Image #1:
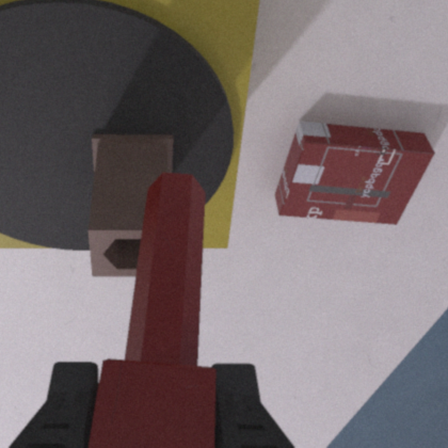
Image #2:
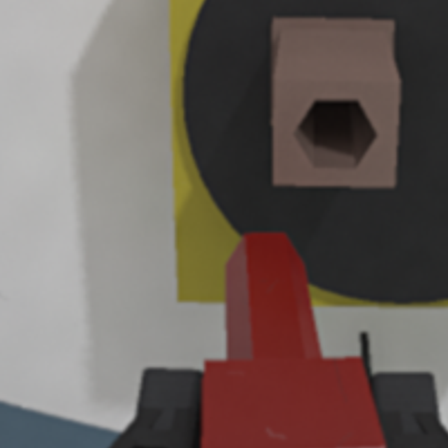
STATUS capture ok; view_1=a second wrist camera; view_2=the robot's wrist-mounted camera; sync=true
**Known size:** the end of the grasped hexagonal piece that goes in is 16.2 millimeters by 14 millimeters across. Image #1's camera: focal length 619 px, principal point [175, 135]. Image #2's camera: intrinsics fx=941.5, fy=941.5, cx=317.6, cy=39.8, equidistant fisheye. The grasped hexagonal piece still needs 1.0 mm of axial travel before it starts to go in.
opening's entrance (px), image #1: [129, 254]
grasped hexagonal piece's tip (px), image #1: [176, 190]
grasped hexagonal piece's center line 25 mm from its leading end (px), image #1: [169, 265]
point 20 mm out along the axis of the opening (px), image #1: [127, 309]
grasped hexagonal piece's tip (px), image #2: [264, 264]
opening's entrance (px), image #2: [335, 134]
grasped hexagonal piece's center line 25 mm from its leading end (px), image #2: [270, 322]
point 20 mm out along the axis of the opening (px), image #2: [338, 174]
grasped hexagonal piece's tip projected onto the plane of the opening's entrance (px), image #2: [264, 262]
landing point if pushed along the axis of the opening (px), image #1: [176, 188]
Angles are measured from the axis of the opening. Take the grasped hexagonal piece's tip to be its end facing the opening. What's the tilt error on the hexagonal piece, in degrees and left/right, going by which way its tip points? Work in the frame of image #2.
5° left
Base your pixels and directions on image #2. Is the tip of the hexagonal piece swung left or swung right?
It's swung left.
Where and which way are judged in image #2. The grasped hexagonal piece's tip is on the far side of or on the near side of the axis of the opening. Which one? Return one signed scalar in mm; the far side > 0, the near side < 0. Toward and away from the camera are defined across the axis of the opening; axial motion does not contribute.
29
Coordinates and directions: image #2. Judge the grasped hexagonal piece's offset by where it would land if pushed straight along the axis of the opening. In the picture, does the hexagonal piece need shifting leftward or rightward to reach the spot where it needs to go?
It needs shifting rightward.
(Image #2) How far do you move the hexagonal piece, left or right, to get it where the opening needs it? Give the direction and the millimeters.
13 mm right
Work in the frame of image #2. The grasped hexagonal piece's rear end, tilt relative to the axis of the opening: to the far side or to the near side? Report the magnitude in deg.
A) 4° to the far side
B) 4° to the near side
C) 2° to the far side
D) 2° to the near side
B
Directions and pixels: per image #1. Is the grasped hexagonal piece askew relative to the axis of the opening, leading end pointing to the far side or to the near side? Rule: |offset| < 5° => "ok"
ok
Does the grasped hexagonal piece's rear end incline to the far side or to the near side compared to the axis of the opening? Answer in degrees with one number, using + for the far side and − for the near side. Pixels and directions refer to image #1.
4
